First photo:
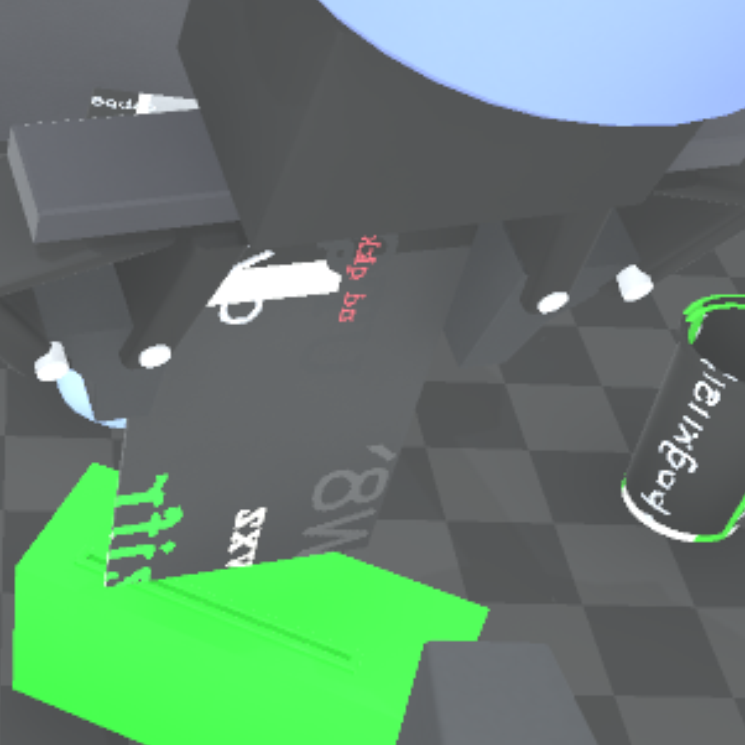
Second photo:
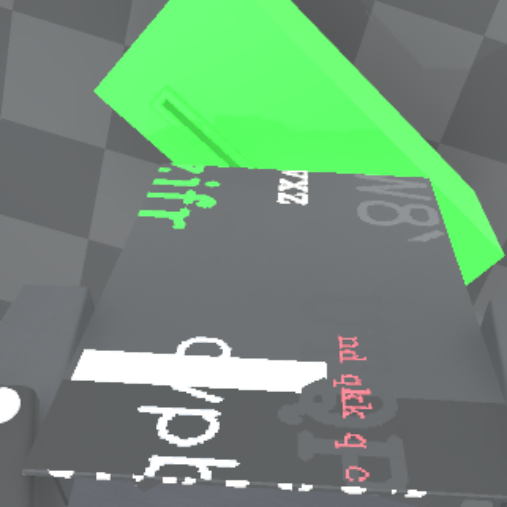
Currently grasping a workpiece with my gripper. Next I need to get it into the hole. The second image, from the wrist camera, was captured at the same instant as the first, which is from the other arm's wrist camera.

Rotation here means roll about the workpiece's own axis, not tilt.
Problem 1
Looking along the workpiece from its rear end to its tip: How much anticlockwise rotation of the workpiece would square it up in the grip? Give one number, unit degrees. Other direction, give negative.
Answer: 2
